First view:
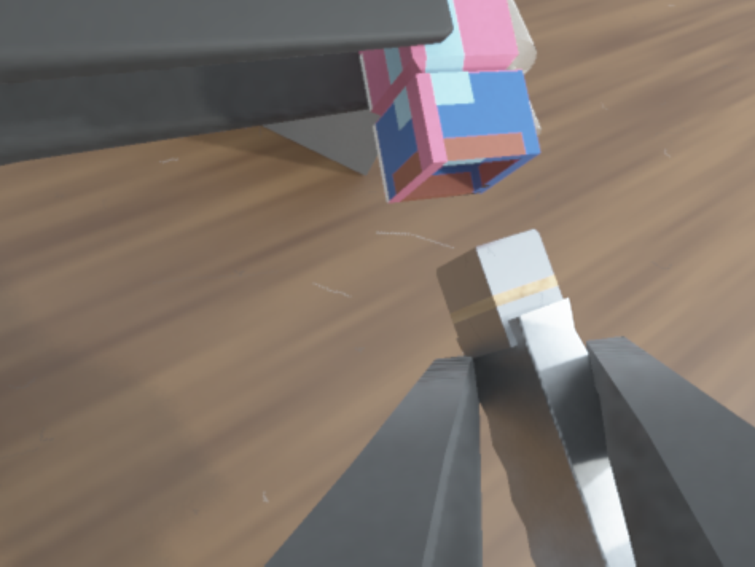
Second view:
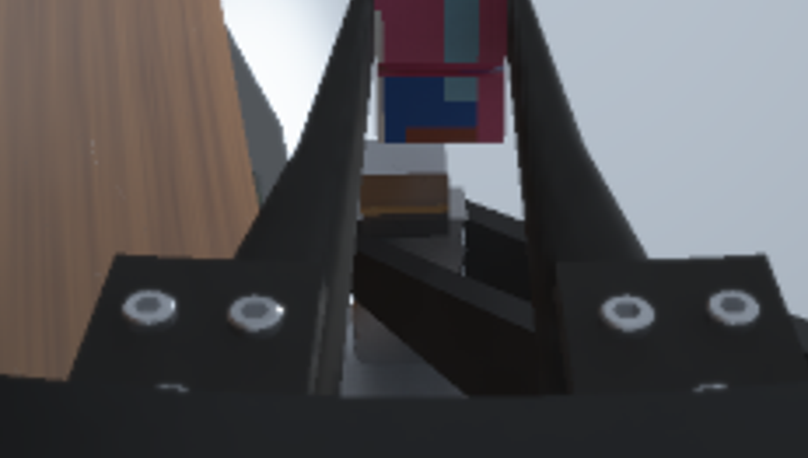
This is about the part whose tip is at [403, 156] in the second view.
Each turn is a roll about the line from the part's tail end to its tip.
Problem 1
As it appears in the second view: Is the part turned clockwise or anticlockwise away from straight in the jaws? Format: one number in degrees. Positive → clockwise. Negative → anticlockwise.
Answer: -29
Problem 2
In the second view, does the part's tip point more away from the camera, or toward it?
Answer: toward
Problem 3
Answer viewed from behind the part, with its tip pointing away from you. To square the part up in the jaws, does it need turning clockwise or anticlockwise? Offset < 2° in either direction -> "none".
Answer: anticlockwise
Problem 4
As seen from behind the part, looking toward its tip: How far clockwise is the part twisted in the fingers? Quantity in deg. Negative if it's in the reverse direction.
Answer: 29
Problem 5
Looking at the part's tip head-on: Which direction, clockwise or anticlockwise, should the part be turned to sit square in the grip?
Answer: clockwise
